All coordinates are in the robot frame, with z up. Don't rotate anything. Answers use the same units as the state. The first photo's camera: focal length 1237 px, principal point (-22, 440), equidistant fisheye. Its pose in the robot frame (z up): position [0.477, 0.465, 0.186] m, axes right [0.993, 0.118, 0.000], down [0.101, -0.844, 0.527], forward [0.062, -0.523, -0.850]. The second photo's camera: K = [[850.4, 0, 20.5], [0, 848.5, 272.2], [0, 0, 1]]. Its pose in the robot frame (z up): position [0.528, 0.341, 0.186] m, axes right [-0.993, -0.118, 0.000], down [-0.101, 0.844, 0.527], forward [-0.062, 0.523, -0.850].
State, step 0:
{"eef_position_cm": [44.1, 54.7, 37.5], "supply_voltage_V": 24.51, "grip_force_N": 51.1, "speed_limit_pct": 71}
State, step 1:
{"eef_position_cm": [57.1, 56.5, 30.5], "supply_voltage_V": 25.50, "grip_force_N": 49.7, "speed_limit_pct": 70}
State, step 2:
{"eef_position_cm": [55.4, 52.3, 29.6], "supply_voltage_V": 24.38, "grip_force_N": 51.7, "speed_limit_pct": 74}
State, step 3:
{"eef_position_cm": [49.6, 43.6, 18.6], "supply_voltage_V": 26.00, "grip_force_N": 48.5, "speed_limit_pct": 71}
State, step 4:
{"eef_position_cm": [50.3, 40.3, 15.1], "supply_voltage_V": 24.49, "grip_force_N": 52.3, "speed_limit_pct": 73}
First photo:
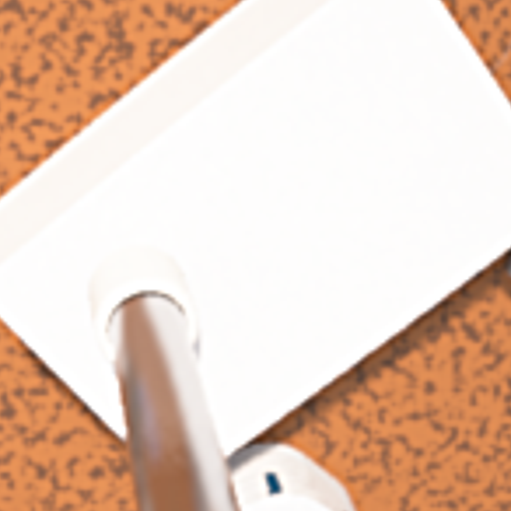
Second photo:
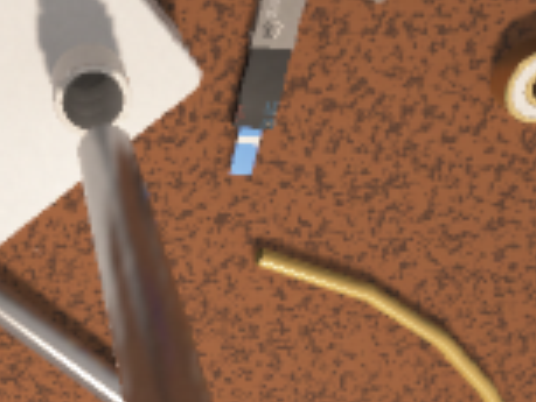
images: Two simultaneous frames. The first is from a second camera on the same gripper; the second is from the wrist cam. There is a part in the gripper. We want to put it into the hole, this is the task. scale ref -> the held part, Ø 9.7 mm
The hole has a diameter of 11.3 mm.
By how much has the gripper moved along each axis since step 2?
[-5.1, -12.0, -14.5]

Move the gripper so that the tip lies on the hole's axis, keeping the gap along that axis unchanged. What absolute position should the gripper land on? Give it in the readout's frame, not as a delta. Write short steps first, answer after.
Now at [50.3, 40.3, 15.1]
Move by [0.2, -0.5, 0.0]
x: 50.3 + 0.2 = 50.5
y: 40.3 - 0.5 = 39.8
z: 15.1 + 0.0 = 15.1
Answer: [50.5, 39.8, 15.1]
